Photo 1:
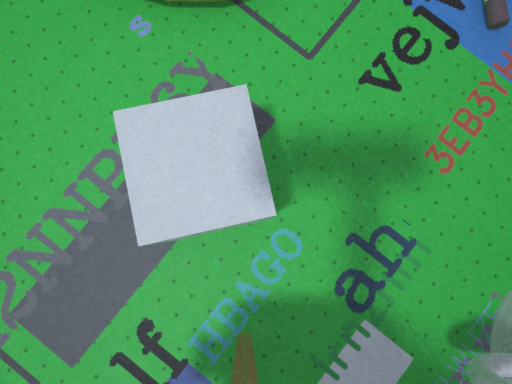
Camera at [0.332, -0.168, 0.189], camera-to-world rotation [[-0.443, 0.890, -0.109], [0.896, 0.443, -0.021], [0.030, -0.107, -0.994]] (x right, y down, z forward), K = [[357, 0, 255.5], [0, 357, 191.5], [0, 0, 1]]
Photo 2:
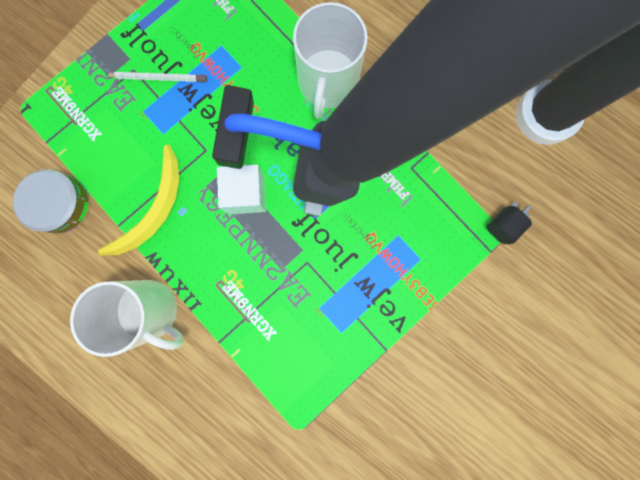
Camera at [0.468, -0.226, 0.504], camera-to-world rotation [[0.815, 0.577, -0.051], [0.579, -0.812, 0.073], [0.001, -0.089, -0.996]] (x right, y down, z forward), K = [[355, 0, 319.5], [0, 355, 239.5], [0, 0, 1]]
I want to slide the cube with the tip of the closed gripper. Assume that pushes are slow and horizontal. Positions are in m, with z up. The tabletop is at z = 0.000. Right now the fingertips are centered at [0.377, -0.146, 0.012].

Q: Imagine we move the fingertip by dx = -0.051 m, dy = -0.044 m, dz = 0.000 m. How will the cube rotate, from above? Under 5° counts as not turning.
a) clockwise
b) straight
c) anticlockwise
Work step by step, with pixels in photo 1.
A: The push goes from [244, 336] to [211, 199].
In photo 1, it goes mostly up.
The center of mass is at [202, 173]. Projected to the push's height, it's at [205, 178].
The push's line passes through the center of mass.
Pushing up, through the center of mass, slides it with almost no turn.
Answer: b
